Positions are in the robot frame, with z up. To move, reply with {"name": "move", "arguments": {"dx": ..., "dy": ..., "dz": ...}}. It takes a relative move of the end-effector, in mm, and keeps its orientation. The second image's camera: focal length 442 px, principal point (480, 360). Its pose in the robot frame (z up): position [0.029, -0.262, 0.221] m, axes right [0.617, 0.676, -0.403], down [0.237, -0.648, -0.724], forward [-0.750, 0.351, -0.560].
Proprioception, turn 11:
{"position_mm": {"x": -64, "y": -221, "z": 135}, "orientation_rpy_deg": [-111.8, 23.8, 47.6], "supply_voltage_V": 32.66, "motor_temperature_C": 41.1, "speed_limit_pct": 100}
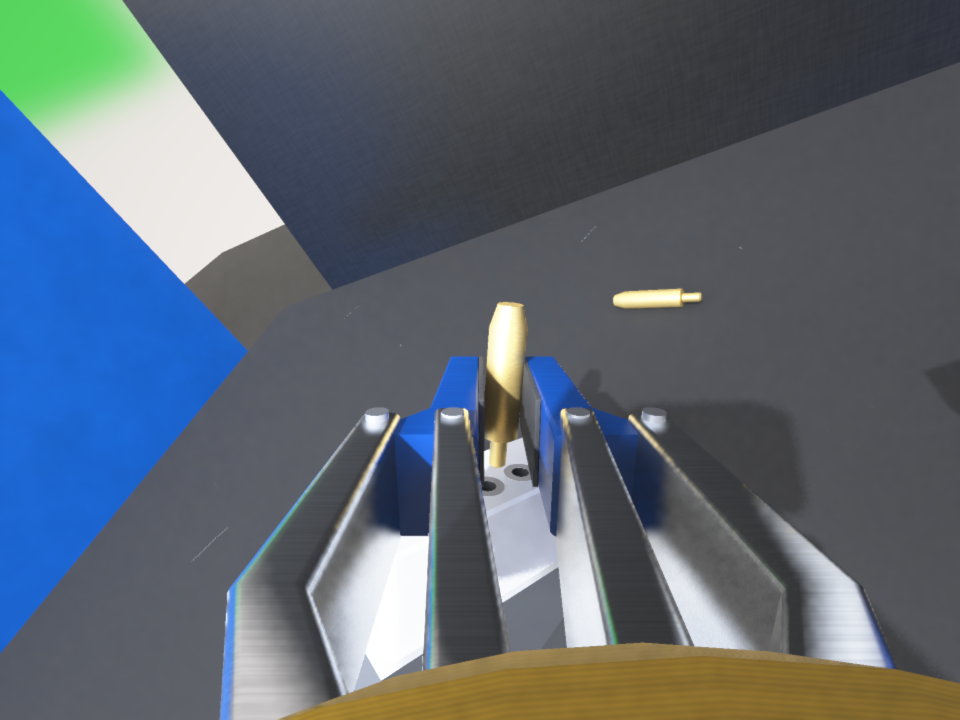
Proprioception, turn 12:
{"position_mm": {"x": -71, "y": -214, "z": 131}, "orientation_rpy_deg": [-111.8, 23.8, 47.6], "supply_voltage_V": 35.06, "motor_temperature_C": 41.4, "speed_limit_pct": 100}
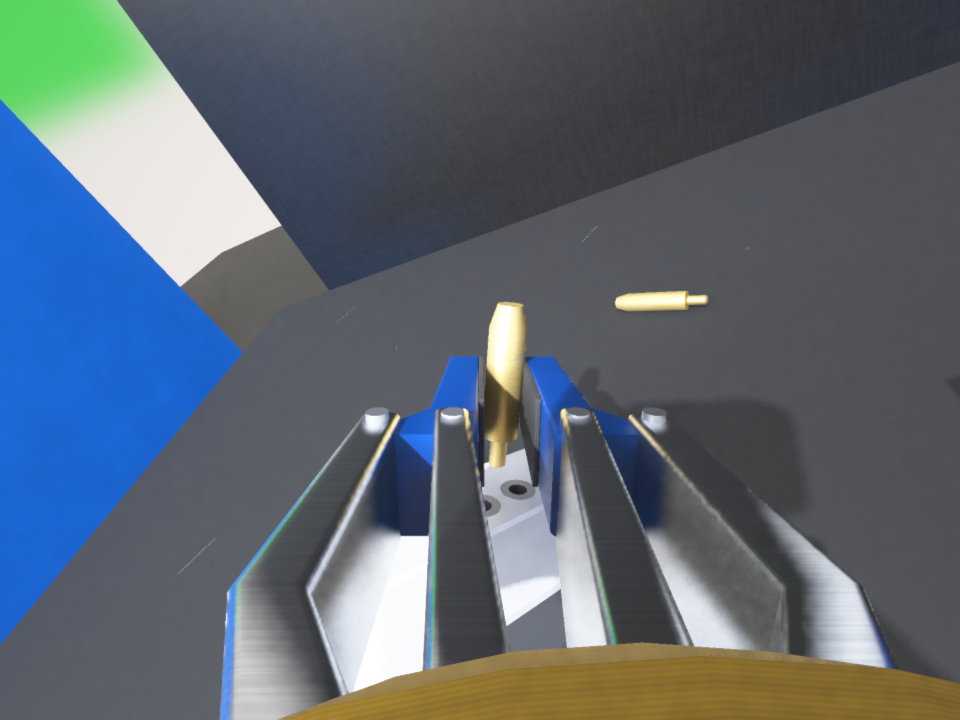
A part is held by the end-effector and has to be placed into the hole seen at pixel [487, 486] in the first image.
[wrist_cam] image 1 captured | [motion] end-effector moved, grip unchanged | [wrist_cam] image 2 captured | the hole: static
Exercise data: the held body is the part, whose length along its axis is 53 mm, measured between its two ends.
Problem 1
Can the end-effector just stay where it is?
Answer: {"name": "move", "arguments": {"dx": 0, "dy": 0, "dz": 0}}
